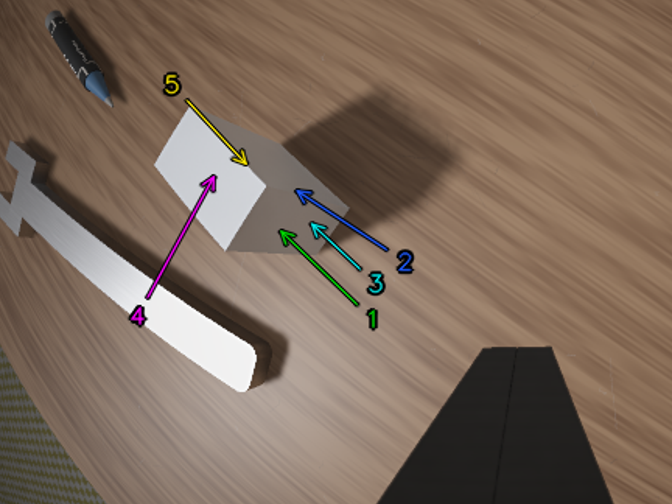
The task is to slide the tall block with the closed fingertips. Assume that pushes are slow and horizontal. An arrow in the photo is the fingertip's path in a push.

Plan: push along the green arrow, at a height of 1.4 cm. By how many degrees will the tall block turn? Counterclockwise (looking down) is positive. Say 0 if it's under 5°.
-21
